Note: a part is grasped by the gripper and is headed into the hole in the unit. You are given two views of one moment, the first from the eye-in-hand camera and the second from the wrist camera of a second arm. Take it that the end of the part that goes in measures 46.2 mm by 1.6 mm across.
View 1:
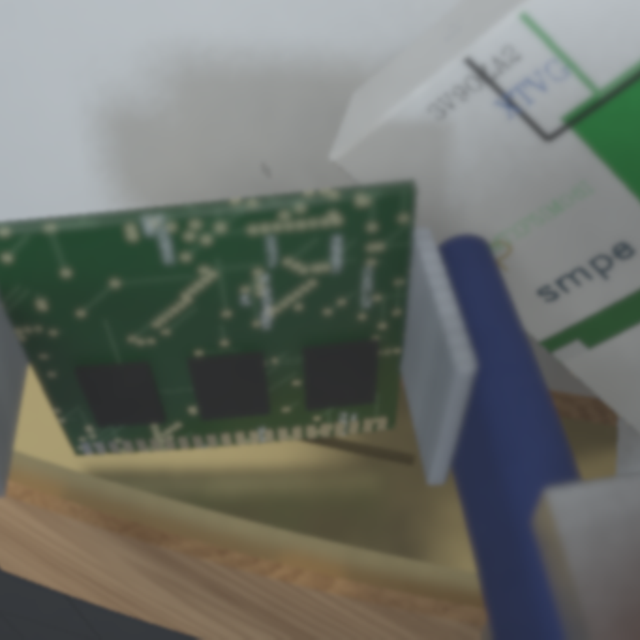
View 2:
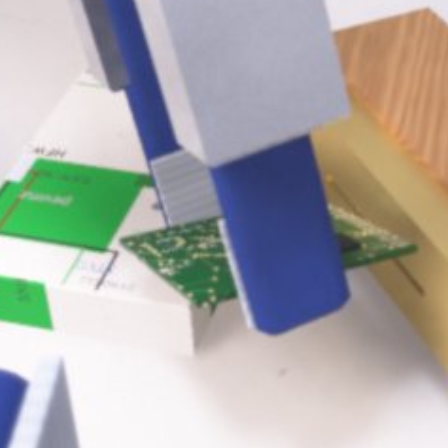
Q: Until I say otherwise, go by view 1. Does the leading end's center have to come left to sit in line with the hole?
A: No
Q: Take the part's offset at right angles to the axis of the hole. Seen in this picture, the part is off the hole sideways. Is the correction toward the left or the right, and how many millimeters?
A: Toward the right, 4.3 mm
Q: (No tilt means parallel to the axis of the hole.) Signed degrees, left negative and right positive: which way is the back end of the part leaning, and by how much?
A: -3°
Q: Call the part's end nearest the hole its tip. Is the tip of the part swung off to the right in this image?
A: Yes.
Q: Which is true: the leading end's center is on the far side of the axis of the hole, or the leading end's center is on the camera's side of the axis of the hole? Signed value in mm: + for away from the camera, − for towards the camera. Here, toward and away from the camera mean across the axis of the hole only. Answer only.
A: -5.4
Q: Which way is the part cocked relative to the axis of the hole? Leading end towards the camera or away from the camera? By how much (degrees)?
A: Away, 6°
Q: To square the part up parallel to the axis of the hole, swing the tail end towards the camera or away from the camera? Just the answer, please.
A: Away
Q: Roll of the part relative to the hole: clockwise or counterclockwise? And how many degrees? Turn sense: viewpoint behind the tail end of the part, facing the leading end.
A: Counterclockwise, 21°
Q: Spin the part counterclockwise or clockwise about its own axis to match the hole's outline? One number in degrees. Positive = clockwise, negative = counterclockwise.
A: 21
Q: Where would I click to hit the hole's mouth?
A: (262, 426)
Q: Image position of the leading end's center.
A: (233, 441)
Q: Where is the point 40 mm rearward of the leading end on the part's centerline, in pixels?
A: (200, 267)
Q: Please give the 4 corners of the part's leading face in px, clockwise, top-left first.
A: (78, 447), (390, 420), (392, 429), (78, 456)
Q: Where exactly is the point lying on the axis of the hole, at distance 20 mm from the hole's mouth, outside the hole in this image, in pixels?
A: (261, 341)
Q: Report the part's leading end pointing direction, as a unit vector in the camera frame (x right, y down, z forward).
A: [0.13, 0.74, 0.66]
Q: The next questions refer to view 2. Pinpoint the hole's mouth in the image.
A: (372, 232)
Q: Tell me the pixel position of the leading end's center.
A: (362, 221)
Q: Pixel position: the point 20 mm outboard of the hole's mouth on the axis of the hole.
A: (294, 257)
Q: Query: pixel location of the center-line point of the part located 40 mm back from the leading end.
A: (197, 260)
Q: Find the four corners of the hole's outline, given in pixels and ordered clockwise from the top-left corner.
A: (327, 174), (424, 291), (423, 298), (327, 180)
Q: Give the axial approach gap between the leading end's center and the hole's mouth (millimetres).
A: 4.1 mm
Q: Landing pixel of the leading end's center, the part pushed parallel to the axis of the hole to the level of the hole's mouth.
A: (378, 216)
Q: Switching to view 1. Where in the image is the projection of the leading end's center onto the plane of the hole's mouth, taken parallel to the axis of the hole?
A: (234, 456)
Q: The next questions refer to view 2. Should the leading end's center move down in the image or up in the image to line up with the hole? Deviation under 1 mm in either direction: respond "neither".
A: Down
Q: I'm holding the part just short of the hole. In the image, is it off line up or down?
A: up
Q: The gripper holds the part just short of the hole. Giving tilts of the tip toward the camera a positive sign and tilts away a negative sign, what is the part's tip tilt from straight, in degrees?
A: -6°
